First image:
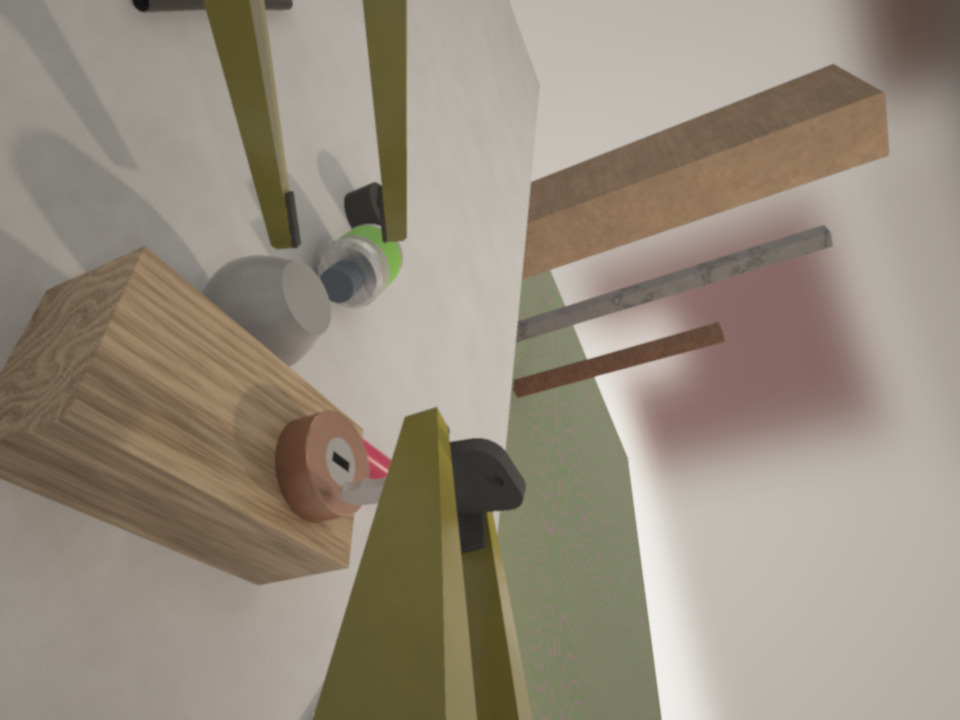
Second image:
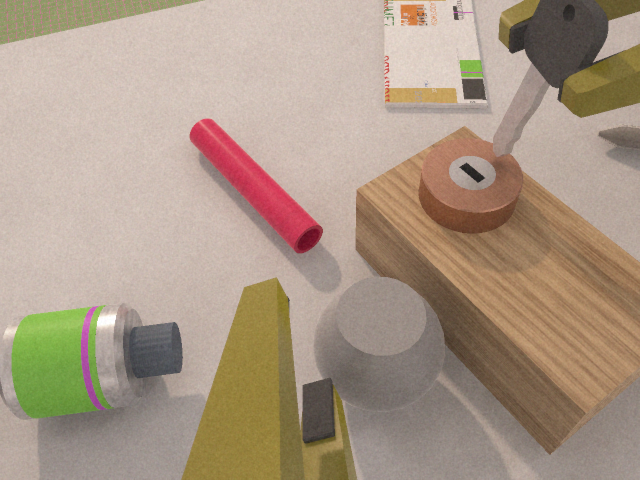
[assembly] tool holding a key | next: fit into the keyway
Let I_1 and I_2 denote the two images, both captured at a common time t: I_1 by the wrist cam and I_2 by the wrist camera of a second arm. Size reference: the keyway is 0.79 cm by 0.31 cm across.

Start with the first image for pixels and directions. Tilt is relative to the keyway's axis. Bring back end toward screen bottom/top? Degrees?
Toward screen top, 5°
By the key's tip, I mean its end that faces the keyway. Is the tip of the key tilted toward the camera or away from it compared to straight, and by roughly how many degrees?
Away from the camera, 10°
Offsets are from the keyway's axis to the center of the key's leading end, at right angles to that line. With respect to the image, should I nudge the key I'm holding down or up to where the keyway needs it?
up
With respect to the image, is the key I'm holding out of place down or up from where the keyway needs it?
down
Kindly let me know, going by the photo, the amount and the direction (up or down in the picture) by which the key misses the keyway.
Down, 8.3 mm
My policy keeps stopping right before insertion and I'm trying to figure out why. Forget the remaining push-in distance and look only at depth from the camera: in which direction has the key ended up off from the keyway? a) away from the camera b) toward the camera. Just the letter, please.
b
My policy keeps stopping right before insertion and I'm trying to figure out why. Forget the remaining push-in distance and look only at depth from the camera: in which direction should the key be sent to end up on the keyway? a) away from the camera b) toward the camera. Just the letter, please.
a
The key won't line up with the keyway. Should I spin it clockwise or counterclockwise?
Spin it 17° counterclockwise.
